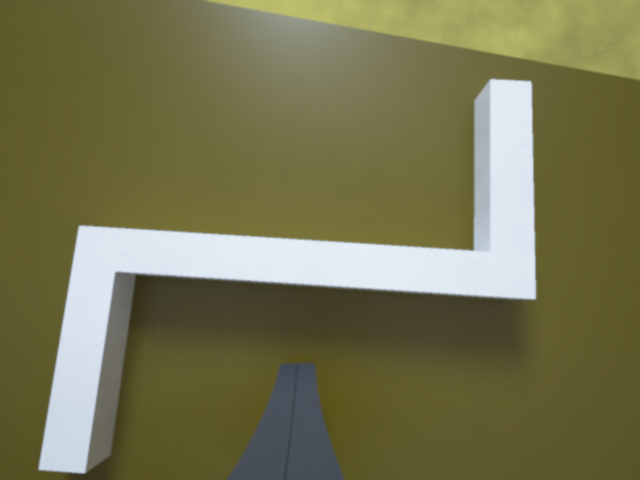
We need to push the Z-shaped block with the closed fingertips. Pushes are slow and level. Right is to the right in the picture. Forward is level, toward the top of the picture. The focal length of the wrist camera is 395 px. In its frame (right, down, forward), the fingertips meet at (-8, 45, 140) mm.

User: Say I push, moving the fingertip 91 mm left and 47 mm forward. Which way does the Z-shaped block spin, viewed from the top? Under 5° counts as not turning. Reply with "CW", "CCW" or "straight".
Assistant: CW
